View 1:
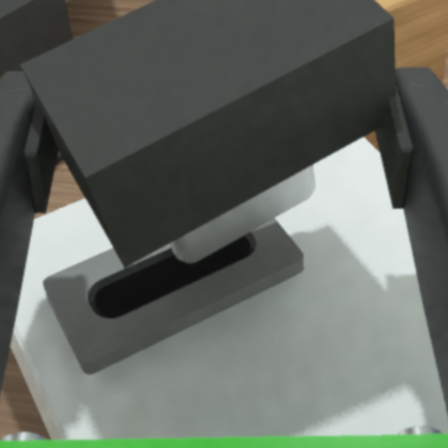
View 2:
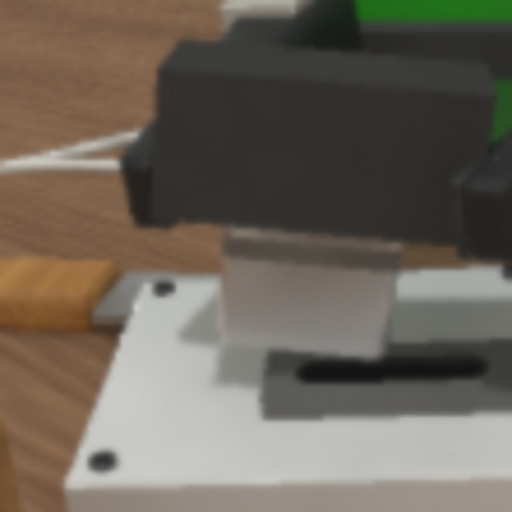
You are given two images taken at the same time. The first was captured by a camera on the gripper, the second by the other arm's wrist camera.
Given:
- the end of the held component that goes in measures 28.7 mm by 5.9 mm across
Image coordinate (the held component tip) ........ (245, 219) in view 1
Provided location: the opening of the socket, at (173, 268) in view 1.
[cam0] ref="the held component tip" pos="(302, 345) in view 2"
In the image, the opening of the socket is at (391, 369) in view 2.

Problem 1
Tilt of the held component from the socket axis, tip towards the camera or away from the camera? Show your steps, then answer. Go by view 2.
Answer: If it were straight, the held component would be seen about 64° from end-on
It's seen about 68° from end-on
Its back end leans 68 - 64 = 4° away from the camera, so its tip points towards the camera
So: towards
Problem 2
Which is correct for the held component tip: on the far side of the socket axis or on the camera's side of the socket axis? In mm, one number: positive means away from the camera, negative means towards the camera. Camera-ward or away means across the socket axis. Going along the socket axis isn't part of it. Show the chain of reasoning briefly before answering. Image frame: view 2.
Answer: View 2: tip at (302, 345), socket at (391, 369)
View 1: tip at (245, 219), socket at (173, 268)
Let g be the gap along the axis, d the offset away from view 2's camera, and s the offset to the right in view 2
s ≈ -14.7 mm
In view 2 it looks 4.7 mm out along the axis: 0.89 g + 0.45 d + 0.02 s = 4.7
In view 1 it looks 6.7 mm out along the axis: 0.63 g - 0.71 d - 0.3 s = 6.7
Solving: g = 5.0 mm, d = 1.2 mm
So: +1.2
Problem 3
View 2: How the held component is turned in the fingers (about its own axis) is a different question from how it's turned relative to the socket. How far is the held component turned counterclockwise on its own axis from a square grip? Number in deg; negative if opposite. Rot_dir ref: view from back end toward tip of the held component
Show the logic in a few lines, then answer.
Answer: Across its tip, its midline runs from (221, 337) to (383, 353)
Square in the fingers, that would run from (234, 324) to (373, 367)
So it's rolled about 28° counterclockwise
So: +28
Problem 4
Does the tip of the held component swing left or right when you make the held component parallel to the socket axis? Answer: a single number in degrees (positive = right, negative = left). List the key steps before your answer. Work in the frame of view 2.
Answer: Tip at (302, 345)
30 mm back along its center line: (319, 169)
If it were straight, that would be at (290, 172)
The difference has a component of 28.7 px right
At about 6.42 px/mm, that's 28.7 / 6.42 = 4.5 mm
Its back end leans asin(4.5 / 30) = 9° that way, so its tip points left
So: +9
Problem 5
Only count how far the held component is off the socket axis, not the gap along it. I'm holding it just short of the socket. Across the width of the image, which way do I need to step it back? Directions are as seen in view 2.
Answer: To the right.
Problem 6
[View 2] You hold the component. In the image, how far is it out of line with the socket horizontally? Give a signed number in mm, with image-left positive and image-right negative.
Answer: +14.7 mm
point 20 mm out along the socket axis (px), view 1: (163, 191)
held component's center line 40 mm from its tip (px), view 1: (210, 69)
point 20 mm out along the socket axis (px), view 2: (388, 258)
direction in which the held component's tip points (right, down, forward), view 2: [-0.06, 0.87, 0.48]
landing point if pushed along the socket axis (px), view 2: (303, 371)
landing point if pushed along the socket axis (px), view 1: (246, 237)
